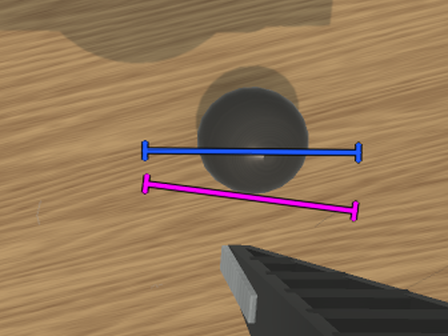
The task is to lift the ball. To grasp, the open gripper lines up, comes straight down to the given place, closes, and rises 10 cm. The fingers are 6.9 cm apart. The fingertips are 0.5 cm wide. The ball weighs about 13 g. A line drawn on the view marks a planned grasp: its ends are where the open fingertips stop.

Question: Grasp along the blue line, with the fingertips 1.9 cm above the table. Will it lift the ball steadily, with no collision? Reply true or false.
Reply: true
